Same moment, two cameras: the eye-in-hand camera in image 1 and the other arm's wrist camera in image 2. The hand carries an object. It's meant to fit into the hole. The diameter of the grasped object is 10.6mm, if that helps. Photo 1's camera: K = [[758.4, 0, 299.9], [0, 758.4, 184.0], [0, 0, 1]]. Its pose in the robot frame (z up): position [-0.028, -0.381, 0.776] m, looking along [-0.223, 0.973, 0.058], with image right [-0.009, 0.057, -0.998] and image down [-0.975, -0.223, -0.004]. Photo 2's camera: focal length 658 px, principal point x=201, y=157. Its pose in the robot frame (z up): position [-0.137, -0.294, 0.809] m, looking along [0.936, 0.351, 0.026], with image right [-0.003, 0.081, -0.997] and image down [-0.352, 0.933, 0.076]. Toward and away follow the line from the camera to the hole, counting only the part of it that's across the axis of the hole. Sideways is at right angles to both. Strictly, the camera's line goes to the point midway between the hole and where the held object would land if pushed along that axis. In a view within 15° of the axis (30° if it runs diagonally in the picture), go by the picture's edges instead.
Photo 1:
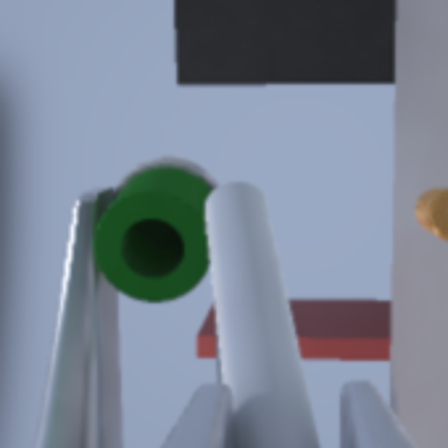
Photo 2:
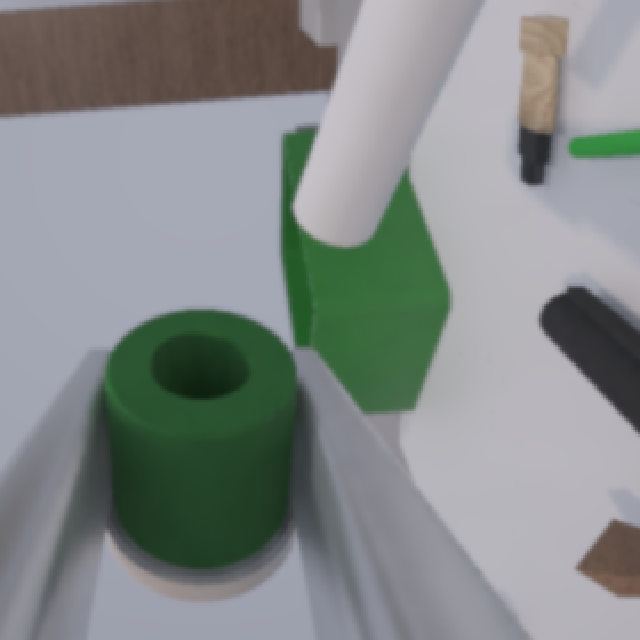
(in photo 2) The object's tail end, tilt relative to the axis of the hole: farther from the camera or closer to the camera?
closer
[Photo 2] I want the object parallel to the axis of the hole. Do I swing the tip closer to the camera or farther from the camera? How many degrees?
19° closer
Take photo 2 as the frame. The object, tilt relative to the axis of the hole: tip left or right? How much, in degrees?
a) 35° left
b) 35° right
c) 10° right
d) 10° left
d
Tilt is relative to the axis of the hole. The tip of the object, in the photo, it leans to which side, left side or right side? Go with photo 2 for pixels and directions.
left
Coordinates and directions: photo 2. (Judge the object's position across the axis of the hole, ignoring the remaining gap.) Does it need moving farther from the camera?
No.
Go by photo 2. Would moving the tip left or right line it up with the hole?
left
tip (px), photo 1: x=236, y=207
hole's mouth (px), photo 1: x=152, y=248
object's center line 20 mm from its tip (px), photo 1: x=248, y=285
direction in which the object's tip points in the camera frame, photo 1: [-0.16, -0.57, 0.81]
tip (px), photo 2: x=334, y=214
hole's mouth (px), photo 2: x=201, y=363
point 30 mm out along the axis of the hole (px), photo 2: x=201, y=125
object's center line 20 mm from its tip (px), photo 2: x=385, y=89
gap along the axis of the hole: 13.7 mm
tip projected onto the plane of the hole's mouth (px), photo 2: x=326, y=303
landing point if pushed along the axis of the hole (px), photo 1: x=240, y=186
